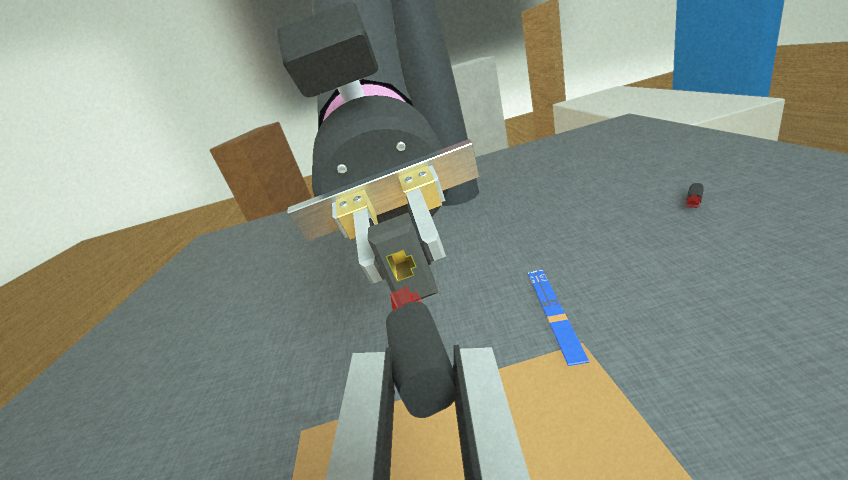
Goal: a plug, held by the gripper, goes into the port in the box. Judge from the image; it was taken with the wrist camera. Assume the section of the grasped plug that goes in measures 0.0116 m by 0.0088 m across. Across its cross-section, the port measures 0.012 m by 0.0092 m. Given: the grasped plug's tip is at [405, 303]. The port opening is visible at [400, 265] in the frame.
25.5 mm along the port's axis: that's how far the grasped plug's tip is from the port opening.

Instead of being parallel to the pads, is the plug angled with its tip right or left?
Left
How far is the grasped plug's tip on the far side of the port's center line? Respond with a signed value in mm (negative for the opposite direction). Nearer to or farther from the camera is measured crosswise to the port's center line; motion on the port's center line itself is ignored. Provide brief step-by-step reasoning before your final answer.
Tip at [405, 303], port at [400, 265]
Gap along the axis ≈ 25.5 mm
Pushed straight in, it lands at [400, 270]
Its miss has a component of 4.0 px farther from the camera
Scale that way ≈ 2.14 px/mm
Offset = 4.0 / 2.14 = 1.9 mm
So: 1.9
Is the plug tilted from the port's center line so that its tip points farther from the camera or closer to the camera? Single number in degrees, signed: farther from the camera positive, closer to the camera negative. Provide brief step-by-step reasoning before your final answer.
If it were straight, the plug would be seen about 33° from end-on
It's seen about 25° from end-on
Its back end leans 33 - 25 = 8° closer to the camera, so its tip points farther from the camera
So: 8
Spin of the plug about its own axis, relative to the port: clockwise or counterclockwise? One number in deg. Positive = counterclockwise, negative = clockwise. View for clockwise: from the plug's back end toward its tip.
3
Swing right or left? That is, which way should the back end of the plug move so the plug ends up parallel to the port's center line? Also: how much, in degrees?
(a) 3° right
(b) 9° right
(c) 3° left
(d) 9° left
c
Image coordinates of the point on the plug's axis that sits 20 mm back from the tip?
[412, 331]
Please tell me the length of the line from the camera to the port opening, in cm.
14.9 cm
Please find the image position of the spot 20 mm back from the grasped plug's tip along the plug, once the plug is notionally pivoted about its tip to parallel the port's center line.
[410, 339]
